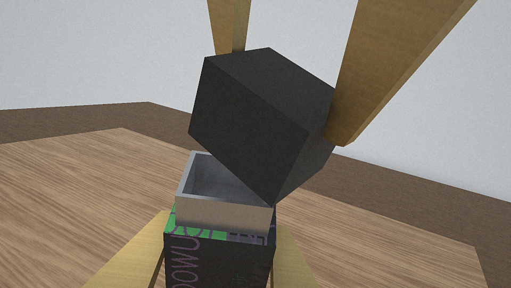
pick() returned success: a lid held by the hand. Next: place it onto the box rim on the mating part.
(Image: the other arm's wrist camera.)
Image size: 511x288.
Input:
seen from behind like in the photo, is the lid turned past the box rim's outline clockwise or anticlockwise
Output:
clockwise
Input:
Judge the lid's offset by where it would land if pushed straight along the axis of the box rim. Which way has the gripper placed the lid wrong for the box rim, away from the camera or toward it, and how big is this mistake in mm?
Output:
Toward the camera, 3 mm.
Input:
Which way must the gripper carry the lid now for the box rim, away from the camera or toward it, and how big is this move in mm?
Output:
Away from the camera, 3 mm.
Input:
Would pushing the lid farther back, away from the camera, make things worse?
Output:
No
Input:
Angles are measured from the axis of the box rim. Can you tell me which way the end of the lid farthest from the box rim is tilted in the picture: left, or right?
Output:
Right
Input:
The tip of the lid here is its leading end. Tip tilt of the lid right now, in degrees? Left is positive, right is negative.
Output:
+10°
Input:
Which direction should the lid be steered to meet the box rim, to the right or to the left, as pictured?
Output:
It should be steered to the left.
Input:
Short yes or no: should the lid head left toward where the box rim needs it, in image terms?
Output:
Yes
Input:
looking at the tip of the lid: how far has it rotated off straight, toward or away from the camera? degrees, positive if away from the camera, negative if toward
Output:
+3°
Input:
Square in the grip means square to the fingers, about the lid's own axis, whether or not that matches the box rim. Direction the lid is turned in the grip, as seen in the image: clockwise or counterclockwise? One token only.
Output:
counterclockwise
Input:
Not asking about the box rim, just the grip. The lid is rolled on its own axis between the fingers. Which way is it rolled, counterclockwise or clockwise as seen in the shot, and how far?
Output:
Counterclockwise, 8°
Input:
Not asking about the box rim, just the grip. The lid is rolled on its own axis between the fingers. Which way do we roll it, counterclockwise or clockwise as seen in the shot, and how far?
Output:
Clockwise, 8°
